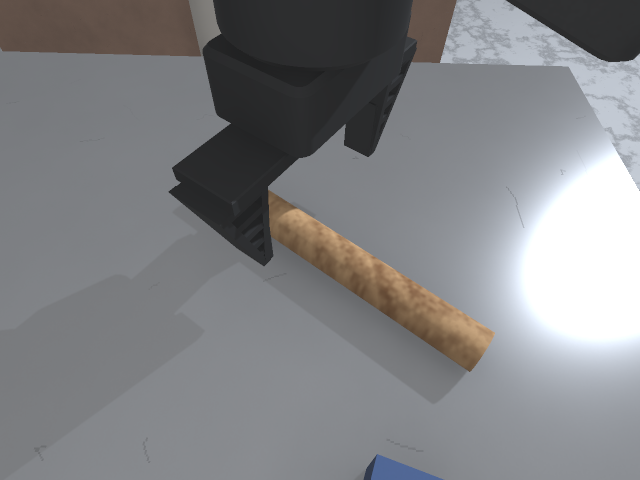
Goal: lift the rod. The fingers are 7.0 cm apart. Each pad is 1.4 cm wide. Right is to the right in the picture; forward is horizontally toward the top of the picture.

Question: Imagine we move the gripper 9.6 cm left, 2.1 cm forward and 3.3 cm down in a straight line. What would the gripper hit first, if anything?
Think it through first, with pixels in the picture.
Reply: Path of the gripper's tip: (312, 195) to (132, 205)
Height above the table: 2.6 cm to -0.7 cm
After 8.1 cm, a finger hits the table at (99, 242).
Answer: The table
